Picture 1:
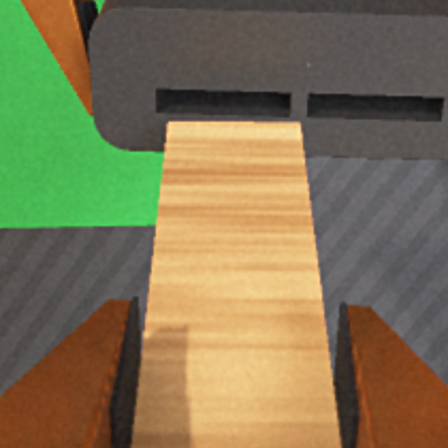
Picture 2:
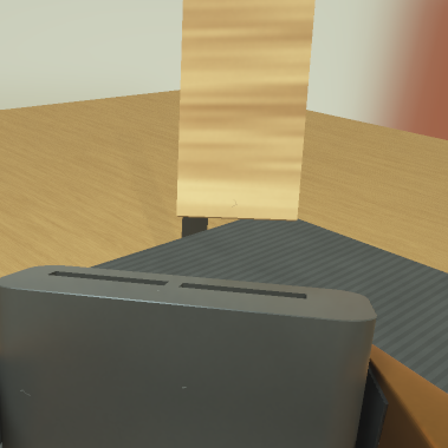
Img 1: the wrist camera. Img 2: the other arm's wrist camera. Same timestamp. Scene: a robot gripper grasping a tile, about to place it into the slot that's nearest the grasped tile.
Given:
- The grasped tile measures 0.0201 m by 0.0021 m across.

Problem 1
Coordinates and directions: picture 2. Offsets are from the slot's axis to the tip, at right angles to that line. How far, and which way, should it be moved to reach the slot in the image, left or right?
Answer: 2.1 mm right
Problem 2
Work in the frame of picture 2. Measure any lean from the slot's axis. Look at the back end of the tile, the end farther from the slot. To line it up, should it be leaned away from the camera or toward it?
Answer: Toward it
